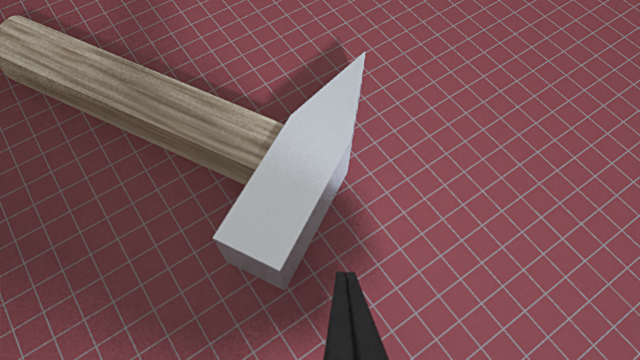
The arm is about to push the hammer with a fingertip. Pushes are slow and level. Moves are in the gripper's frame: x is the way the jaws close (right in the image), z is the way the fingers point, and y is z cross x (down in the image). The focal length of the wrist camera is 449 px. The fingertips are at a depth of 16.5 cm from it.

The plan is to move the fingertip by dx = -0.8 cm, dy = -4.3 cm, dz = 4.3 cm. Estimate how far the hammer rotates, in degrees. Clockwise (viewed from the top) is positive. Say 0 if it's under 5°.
-12

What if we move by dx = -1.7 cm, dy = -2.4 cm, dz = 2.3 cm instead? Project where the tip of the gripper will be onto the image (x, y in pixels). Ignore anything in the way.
[301, 202]

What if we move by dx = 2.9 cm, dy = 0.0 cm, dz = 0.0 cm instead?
[422, 286]
